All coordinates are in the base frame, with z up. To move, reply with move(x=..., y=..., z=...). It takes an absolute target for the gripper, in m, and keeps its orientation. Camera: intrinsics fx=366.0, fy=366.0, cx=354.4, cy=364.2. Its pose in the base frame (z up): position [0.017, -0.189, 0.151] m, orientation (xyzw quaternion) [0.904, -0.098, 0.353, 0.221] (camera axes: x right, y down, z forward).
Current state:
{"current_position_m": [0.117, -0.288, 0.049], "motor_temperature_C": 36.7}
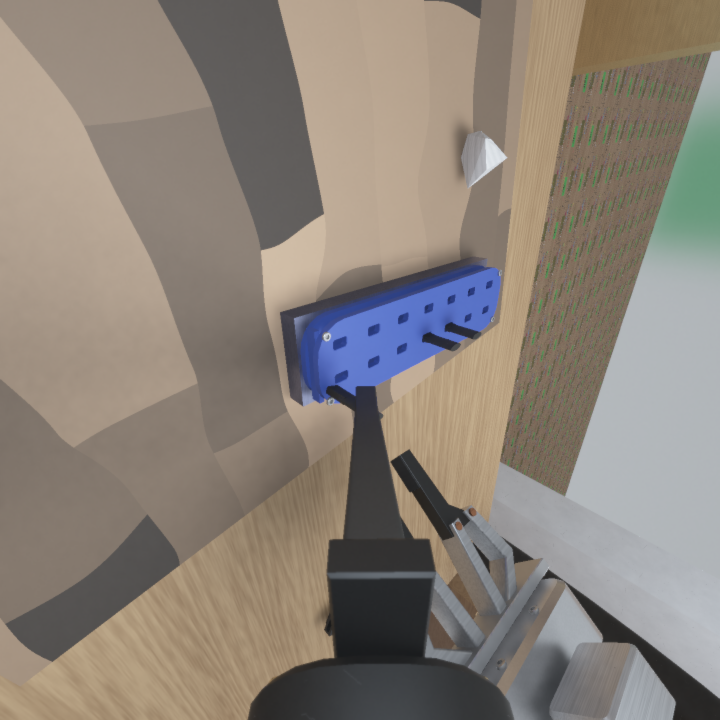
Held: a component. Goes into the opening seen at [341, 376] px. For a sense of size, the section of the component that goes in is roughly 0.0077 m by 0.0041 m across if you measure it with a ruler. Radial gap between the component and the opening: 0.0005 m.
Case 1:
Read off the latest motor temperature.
36.7 C

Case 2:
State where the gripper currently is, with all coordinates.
[0.117, -0.288, 0.049]

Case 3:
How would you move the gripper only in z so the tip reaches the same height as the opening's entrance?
move(x=0.117, y=-0.288, z=0.049)
